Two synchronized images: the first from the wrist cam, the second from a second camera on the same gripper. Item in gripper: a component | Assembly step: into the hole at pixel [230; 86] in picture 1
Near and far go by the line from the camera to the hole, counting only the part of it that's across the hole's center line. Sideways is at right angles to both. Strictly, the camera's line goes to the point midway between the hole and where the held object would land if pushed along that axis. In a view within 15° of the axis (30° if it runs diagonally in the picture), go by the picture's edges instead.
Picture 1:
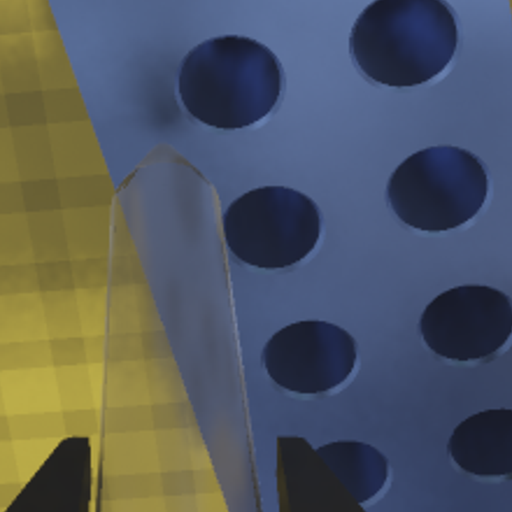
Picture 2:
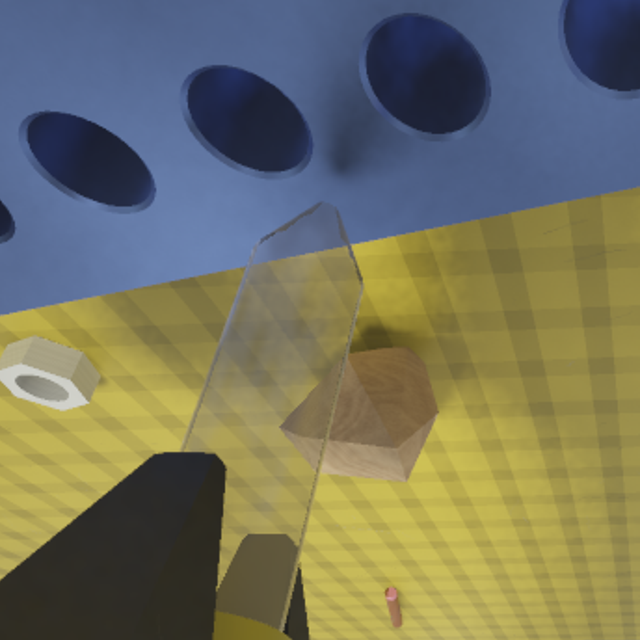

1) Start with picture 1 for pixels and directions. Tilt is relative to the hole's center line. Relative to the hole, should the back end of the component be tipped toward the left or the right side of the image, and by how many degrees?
Toward the left side, 2.1 degrees
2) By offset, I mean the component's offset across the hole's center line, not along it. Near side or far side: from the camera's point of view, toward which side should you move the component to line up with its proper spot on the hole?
Near side
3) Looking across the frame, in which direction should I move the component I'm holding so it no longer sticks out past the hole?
To the right.
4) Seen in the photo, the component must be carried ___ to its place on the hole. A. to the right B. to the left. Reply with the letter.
A
